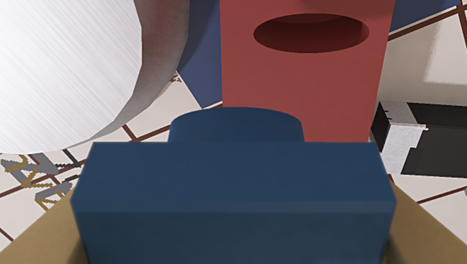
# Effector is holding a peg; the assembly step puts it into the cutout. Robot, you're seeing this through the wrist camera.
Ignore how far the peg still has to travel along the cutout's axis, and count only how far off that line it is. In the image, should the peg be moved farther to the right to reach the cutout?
Yes
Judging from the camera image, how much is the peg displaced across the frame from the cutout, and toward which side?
21.8 mm toward the left
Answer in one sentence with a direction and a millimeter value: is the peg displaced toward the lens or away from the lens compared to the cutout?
It is displaced 4.8 mm away from the lens.
